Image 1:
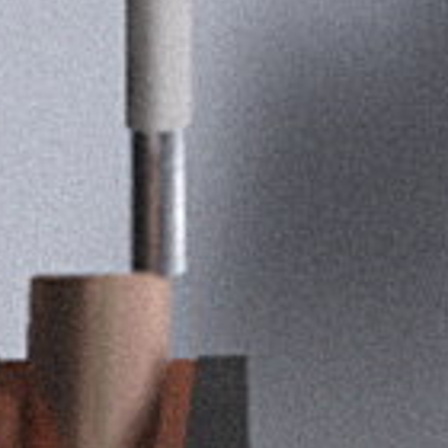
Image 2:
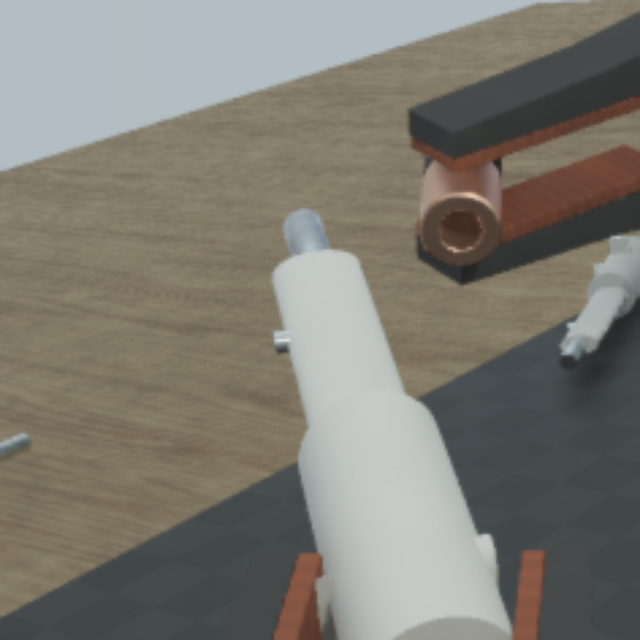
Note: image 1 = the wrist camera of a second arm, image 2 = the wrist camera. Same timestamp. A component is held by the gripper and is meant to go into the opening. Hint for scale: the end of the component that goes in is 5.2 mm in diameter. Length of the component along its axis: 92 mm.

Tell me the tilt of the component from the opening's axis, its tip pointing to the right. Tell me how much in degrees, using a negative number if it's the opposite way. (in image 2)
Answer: -13.0
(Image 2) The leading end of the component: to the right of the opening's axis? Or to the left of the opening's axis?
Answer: left
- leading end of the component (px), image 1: x=158, y=270
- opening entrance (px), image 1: x=100, y=274
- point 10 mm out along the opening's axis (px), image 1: x=105, y=147
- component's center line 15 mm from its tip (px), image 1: x=157, y=102
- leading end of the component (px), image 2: x=302, y=225
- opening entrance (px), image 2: x=460, y=230
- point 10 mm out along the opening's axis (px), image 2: x=459, y=265
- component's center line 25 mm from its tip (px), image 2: x=329, y=316
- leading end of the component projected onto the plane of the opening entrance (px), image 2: x=302, y=223
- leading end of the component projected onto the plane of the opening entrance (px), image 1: x=158, y=278
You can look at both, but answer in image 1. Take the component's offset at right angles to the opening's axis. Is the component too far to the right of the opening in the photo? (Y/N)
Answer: Y
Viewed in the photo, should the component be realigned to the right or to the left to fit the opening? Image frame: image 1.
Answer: Left
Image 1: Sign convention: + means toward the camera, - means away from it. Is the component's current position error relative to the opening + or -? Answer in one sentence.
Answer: The error is -.
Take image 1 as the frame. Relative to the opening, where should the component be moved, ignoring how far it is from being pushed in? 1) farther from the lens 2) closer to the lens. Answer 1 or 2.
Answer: 2
